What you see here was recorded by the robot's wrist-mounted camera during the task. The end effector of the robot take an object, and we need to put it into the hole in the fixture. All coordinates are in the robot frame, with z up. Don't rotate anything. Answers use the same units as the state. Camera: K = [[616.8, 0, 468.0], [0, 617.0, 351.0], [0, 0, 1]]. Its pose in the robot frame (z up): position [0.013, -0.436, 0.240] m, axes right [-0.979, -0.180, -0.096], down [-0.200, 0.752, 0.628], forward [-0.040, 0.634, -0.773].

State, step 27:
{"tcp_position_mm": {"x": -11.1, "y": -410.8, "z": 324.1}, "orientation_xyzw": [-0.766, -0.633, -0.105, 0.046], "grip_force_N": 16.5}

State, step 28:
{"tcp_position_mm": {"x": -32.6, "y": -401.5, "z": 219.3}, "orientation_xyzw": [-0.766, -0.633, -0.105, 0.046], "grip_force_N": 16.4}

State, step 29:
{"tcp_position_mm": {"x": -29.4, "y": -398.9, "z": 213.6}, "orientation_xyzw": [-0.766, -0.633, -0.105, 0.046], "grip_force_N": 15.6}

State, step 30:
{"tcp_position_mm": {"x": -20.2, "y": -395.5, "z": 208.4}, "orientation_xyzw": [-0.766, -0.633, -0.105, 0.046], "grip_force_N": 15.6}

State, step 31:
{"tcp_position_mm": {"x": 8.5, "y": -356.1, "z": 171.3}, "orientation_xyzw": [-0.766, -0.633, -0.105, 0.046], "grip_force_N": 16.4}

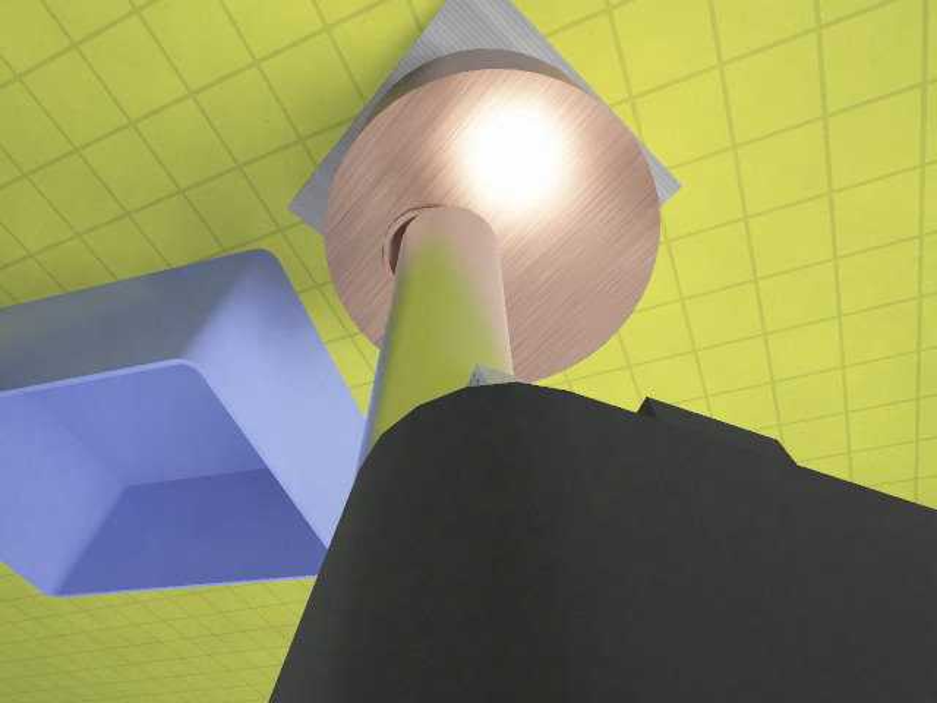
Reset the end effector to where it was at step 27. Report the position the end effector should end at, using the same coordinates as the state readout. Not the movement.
{"x": -11.1, "y": -410.8, "z": 324.1}
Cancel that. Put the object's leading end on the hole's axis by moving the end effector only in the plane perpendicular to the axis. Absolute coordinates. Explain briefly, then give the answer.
Now at {"x": 8.5, "y": -356.1, "z": 171.3}
Move by {"x": 2.7, "y": 12.7, "z": 2.3}
x: 8.5 + 2.7 = 11.2
y: -356.1 + 12.7 = -343.4
z: 171.3 + 2.3 = 173.6
=> {"x": 11.2, "y": -343.4, "z": 173.6}
